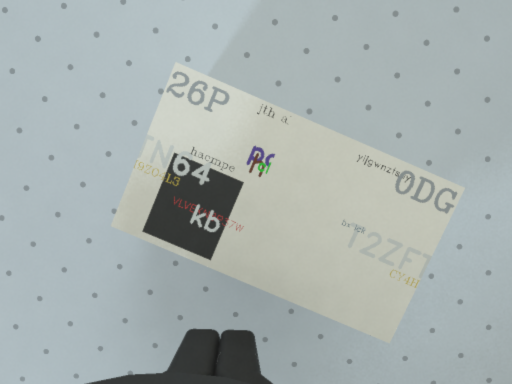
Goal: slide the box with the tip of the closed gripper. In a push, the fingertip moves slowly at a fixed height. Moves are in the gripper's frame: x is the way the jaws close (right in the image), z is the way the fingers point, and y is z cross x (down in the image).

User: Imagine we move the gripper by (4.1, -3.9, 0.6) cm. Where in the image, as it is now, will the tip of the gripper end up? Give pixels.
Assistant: (376, 212)

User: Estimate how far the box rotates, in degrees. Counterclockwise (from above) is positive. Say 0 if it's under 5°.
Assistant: 43

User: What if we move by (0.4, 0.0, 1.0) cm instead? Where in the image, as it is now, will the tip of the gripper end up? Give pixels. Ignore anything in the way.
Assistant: (236, 328)

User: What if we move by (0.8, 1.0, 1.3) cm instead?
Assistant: (249, 352)
